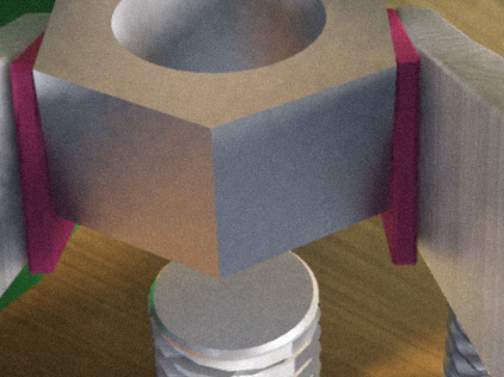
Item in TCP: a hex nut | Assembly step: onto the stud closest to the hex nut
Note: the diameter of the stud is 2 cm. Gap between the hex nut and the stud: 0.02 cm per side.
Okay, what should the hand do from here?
It's lined up and straight, so push it straight on.
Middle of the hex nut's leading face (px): [226, 158]
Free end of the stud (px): [233, 290]
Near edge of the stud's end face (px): [237, 349]
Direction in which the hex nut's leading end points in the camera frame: [-0.01, 0.83, 0.56]
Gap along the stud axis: 19 mm
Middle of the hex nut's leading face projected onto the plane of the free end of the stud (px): [233, 290]
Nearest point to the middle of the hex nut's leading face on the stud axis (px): [226, 158]
